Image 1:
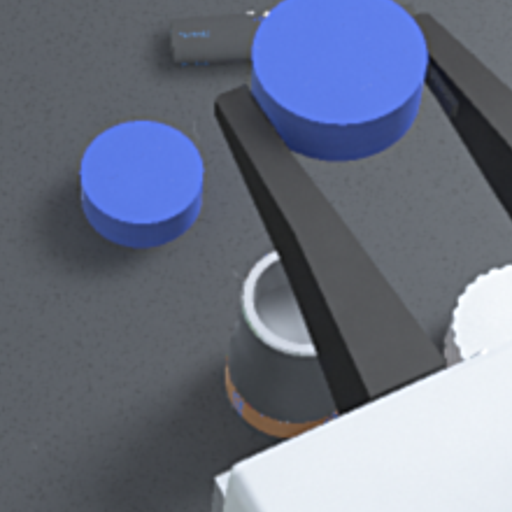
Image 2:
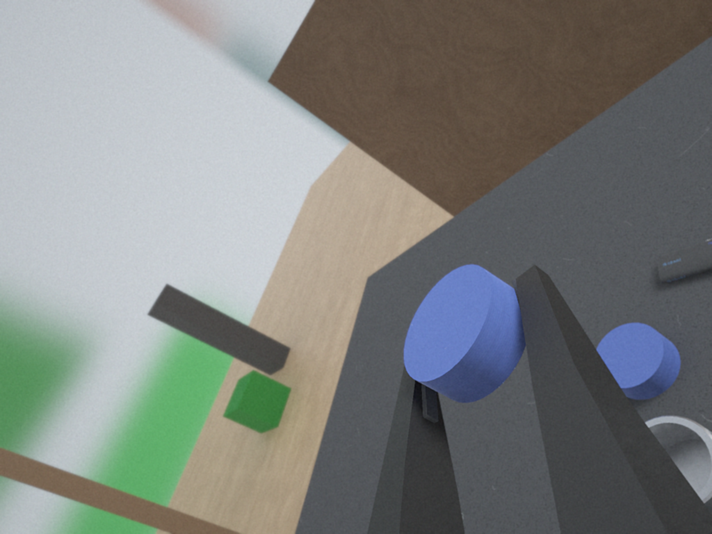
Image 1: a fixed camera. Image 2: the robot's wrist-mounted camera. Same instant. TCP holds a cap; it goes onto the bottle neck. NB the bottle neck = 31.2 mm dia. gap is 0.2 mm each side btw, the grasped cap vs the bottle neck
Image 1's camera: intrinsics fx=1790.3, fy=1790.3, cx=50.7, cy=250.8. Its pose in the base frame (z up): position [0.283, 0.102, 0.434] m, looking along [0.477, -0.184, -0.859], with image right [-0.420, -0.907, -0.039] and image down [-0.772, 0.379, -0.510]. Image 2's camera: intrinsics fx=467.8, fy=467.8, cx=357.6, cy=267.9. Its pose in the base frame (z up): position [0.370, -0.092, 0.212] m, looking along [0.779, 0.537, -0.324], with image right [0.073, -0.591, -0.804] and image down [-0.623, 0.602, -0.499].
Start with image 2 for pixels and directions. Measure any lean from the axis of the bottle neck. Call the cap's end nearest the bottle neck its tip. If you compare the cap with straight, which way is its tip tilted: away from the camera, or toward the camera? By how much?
Toward the camera, 2.1 degrees
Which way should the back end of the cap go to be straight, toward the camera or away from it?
Toward the camera, by 2.1°.
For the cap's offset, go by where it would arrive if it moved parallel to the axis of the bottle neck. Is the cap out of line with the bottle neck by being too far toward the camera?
No
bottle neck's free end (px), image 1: (304, 298)
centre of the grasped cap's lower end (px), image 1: (335, 93)
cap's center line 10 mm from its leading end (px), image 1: (338, 63)
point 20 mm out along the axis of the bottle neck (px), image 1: (311, 257)
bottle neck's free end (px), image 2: (668, 460)
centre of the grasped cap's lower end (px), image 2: (481, 343)
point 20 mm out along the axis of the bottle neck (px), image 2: (630, 437)
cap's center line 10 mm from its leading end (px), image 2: (453, 326)
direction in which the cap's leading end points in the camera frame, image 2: [0.82, 0.49, 0.29]
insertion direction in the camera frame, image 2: [0.80, 0.50, 0.32]
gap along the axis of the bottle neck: 85.1 mm
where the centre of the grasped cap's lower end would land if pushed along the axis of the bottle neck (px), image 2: (665, 458)
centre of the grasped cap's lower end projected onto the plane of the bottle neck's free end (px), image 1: (301, 295)
